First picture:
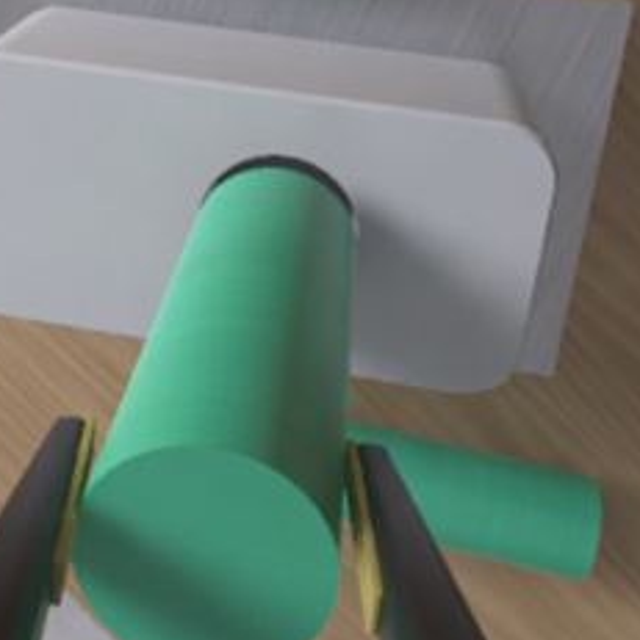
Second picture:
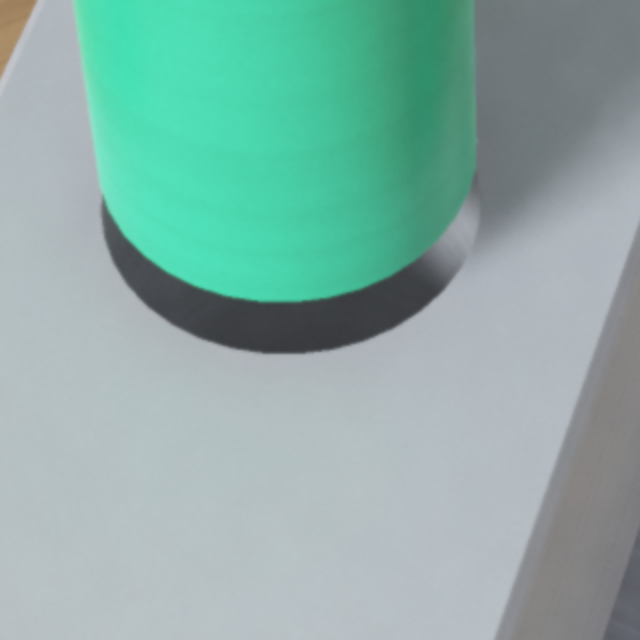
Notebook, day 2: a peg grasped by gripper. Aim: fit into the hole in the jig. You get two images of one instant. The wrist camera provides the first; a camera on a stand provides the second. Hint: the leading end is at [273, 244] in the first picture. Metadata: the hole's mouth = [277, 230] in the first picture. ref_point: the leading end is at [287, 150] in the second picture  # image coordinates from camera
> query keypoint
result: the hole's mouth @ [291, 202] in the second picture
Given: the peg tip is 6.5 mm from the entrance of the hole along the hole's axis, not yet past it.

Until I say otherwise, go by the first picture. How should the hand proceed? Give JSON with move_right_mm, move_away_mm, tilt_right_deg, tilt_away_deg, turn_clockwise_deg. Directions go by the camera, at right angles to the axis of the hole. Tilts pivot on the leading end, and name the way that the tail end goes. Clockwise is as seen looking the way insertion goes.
{"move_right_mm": 0.0, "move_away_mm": 0.0, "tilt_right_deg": 0, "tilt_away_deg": 0, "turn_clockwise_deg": 0}
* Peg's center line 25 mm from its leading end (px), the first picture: [260, 307]
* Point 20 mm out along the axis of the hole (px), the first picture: [266, 276]
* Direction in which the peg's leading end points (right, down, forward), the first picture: [0.16, -0.28, 0.95]
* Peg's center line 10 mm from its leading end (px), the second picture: [280, 68]
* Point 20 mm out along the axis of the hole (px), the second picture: [277, 38]
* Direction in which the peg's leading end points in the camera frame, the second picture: [-0.03, 0.55, 0.84]
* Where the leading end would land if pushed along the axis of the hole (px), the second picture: [291, 202]
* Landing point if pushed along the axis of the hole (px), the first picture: [277, 230]
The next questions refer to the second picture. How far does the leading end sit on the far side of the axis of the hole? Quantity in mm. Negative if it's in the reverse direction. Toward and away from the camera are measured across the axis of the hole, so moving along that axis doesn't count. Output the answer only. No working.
0.0
